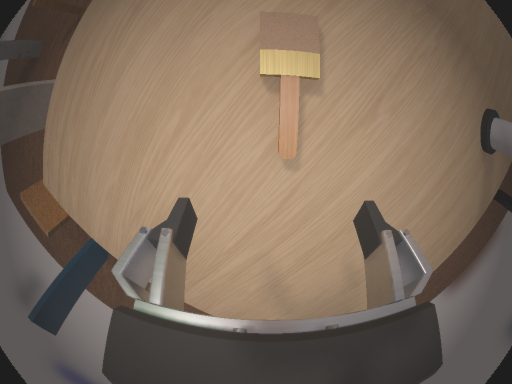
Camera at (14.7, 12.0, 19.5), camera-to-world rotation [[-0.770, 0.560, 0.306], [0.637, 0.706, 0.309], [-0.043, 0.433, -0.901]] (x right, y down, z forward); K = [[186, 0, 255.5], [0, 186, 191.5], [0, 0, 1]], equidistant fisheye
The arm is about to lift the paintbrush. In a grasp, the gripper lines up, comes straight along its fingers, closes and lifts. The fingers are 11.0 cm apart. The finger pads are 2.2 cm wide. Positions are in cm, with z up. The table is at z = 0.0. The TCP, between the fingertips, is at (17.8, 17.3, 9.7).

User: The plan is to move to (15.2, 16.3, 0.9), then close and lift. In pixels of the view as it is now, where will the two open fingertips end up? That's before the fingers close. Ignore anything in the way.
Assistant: (232, 144) and (337, 148)

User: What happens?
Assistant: It's held firmly, and lifts cleanly.

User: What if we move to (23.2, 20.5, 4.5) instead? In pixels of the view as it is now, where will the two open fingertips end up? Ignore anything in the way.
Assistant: (199, 230) and (304, 233)

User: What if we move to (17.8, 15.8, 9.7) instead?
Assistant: (177, 193) and (350, 196)

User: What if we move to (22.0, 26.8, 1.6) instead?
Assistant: (248, 244) and (331, 243)

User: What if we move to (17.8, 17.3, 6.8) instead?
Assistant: (205, 190) and (343, 192)
